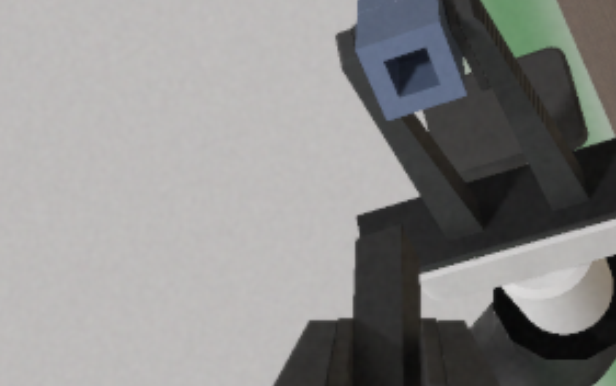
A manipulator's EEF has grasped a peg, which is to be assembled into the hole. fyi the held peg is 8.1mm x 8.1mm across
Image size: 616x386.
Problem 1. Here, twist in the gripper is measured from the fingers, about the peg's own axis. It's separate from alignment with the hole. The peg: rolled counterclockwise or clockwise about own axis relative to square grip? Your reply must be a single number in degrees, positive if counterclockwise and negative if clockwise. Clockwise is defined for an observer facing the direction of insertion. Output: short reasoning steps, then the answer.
Across its leading end, its midline runs from [365, 256] to [410, 241]
Square in the fingers, that would run from [363, 248] to [412, 249]
So it's rolled about 23° counterclockwise
So: 23

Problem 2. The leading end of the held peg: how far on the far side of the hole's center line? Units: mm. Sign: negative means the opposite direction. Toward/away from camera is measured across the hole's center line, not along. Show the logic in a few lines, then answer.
Leading end at [387, 248], hole at [412, 73]
Gap along the axis ≈ 47.9 mm
Pushed straight in, it lands at [388, 96]
Its miss has a component of 23.5 px away from the camera
Scale that way ≈ 4.41 px/mm
Offset = 23.5 / 4.41 = 5.3 mm
So: 5.3

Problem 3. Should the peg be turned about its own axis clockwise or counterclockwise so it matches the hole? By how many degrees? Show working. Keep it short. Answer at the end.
Across its leading end, its midline runs from [365, 256] to [410, 241]
Matched to the hole, that would run from [365, 255] to [410, 242]
So it's rolled about 2° counterclockwise
So: 2° clockwise

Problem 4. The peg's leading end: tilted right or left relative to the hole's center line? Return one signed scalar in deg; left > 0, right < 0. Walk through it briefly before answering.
Leading end at [387, 248]
20 mm back along its center line: [387, 333]
If it were straight, that would be at [387, 333]
The difference has a component of 0.0 px left
At about 6.62 px/mm, that's 0.0 / 6.62 = 0.0 mm
Its tail end leans asin(0.0 / 20) = 0° that way
So: 0

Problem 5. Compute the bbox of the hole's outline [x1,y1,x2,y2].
[383, 47, 440, 98]

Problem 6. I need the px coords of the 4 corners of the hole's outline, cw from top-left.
[383, 61], [425, 47], [440, 84], [399, 98]

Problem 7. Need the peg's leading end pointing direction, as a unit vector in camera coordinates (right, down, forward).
[-0.02, -0.66, 0.75]

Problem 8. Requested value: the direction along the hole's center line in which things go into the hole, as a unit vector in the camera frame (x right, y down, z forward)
[-0.02, -0.66, 0.75]

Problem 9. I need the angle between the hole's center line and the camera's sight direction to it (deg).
30

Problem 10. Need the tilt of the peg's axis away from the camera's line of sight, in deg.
40

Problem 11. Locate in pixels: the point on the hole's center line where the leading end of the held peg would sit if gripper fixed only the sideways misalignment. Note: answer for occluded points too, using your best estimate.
[416, 223]
